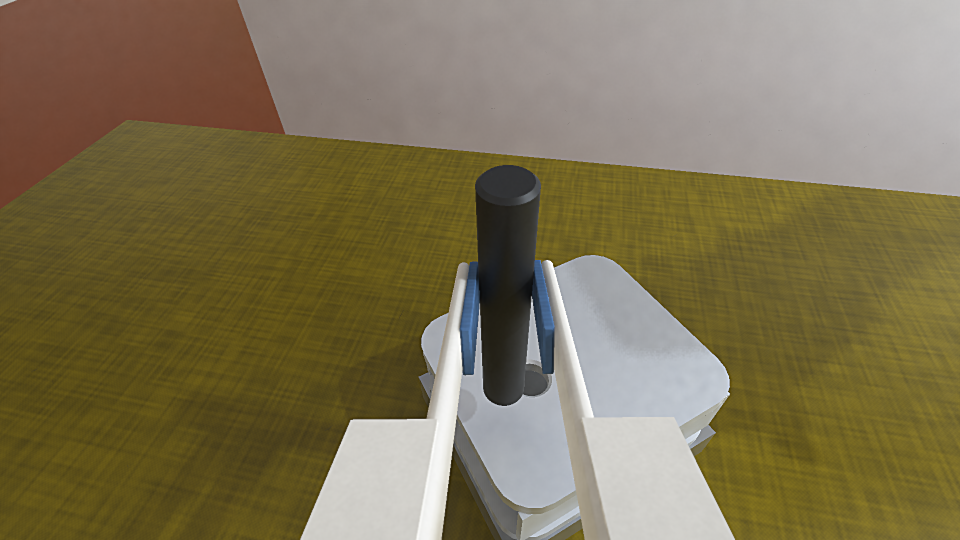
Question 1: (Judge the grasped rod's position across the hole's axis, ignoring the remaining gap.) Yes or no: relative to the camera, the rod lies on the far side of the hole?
No
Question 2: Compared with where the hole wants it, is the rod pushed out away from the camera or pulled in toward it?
Pulled in
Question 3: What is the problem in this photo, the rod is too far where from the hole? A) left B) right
A
